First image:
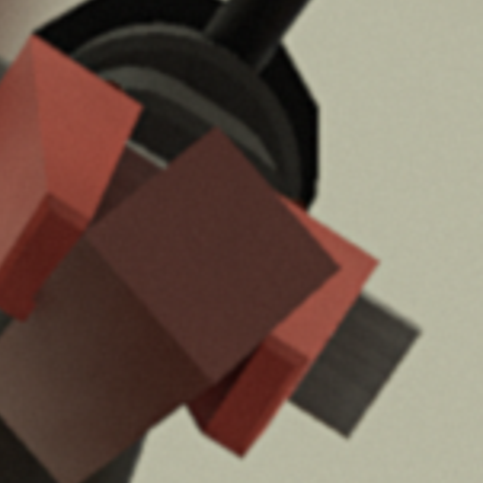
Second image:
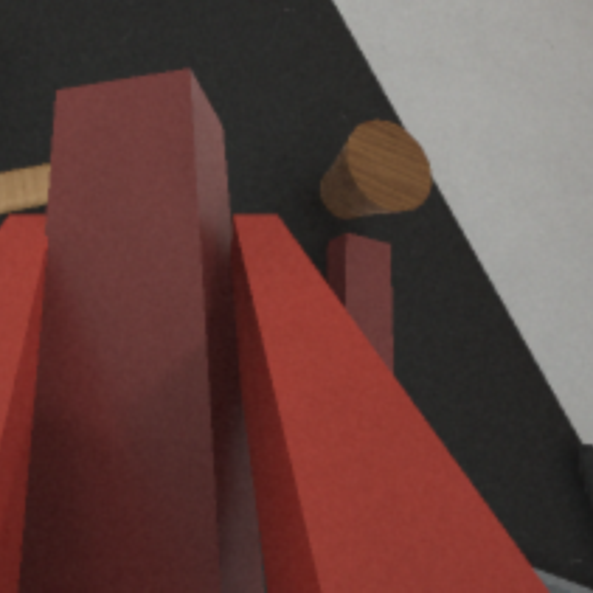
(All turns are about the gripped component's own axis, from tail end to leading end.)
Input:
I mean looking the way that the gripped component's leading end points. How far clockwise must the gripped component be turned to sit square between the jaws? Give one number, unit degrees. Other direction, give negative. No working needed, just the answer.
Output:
+18
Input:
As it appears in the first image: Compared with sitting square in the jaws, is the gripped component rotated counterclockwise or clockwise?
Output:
clockwise
